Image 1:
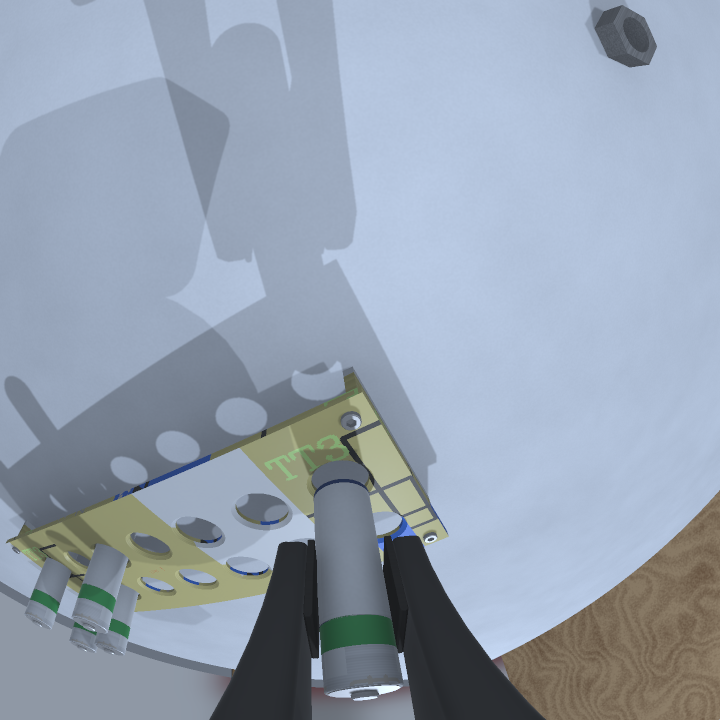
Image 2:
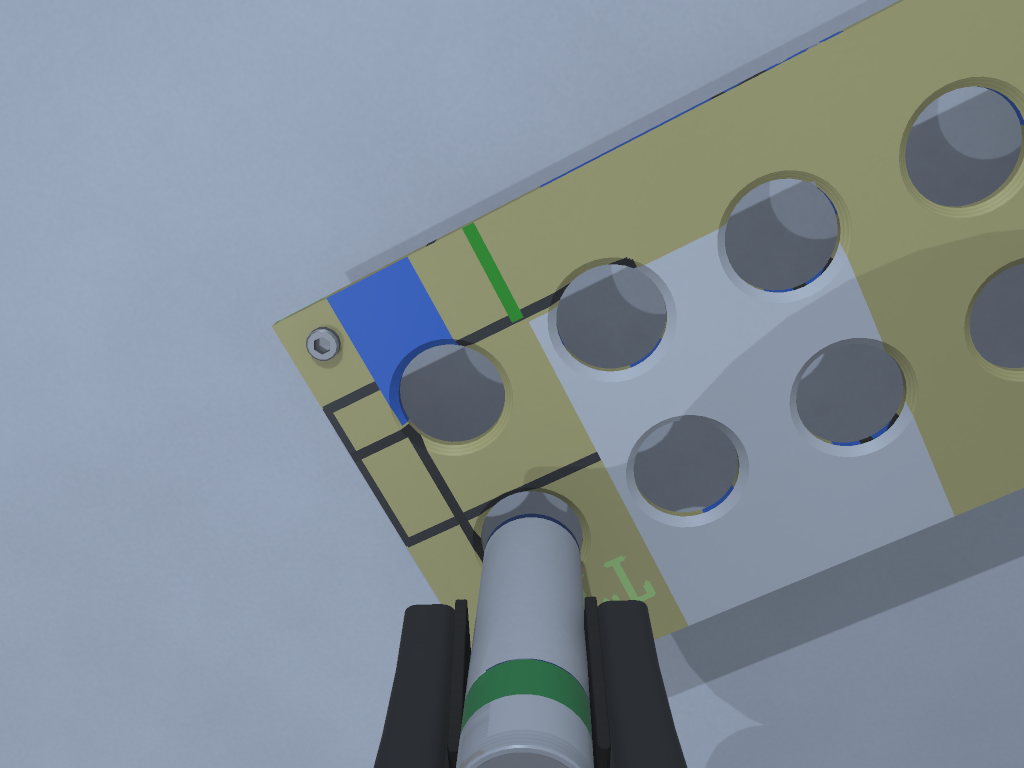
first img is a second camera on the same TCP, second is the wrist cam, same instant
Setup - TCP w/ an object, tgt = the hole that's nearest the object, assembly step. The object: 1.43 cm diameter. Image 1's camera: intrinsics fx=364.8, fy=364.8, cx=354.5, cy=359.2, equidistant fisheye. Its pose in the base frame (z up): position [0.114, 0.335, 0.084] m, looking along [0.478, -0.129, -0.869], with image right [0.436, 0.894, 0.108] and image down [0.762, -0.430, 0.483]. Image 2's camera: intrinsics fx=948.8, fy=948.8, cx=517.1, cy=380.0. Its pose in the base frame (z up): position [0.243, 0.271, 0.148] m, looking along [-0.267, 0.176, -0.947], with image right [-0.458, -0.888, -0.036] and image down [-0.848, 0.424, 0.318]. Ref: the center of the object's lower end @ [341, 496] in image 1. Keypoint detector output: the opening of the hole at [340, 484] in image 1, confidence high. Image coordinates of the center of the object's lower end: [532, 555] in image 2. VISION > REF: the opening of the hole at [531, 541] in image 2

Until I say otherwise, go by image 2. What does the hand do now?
It's lined up and straight, so guide it straight in.
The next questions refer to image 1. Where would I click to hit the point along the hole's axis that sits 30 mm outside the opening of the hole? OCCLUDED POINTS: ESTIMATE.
[352, 584]
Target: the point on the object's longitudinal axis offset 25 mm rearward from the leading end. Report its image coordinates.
[350, 581]
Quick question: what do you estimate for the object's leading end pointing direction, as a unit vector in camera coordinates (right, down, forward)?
[-0.10, -0.48, 0.87]
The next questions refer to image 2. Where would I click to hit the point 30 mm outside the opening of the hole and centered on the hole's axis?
[526, 658]
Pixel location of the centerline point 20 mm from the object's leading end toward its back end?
[529, 632]
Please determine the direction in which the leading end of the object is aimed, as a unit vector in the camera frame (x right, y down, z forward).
[0.03, -0.32, 0.95]
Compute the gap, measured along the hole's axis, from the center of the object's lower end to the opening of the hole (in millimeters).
4.3
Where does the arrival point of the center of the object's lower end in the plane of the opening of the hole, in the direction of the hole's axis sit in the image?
[532, 541]
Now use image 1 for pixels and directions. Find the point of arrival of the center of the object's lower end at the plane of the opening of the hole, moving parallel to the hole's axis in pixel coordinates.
[340, 483]
